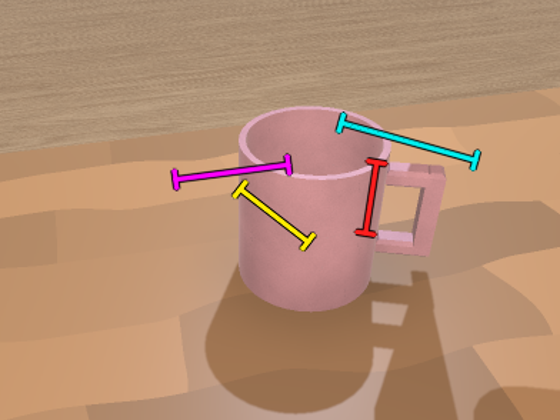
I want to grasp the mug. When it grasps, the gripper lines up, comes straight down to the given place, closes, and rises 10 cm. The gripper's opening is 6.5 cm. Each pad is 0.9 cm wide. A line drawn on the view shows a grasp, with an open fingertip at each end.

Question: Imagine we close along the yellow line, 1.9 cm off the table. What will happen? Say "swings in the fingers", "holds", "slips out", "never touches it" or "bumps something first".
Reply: holds
